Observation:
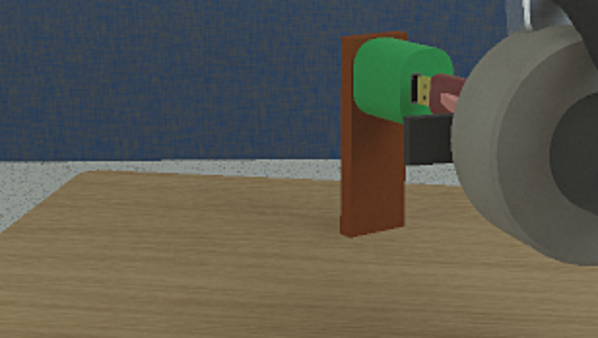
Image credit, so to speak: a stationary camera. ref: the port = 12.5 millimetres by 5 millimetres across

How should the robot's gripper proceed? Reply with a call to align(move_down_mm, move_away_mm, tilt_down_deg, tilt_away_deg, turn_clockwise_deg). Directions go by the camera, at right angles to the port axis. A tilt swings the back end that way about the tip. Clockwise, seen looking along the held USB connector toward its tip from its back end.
align(0.0, 0.0, 0, 0, 0)
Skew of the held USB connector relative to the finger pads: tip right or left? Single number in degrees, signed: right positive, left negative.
-21
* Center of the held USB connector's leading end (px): (420, 89)
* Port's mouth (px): (416, 88)
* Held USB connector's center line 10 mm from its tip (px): (435, 93)
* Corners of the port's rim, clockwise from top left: (412, 75), (420, 74), (420, 101), (411, 102)
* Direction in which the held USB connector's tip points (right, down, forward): [-0.66, -0.18, 0.73]
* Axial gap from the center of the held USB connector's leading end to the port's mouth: 3 mm
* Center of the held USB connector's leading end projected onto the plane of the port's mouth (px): (416, 88)
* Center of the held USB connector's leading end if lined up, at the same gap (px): (420, 89)
